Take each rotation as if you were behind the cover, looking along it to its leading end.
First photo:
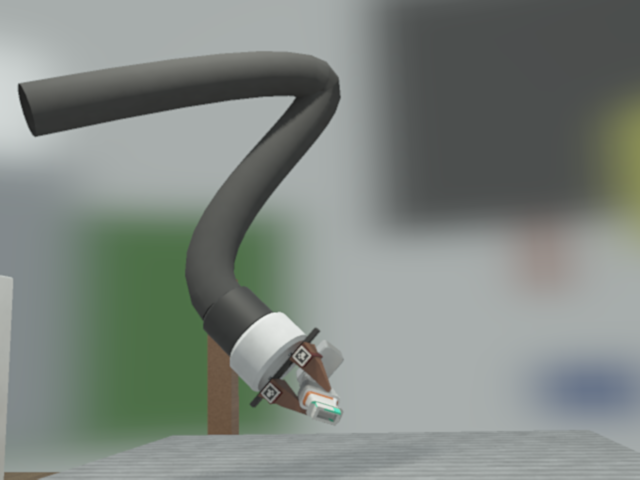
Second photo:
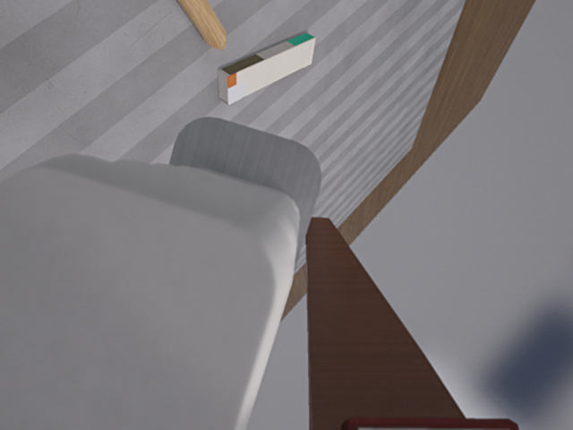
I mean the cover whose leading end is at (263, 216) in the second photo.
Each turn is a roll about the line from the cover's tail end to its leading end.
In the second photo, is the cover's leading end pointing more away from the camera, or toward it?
Away

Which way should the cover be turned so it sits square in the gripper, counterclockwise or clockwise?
Counterclockwise
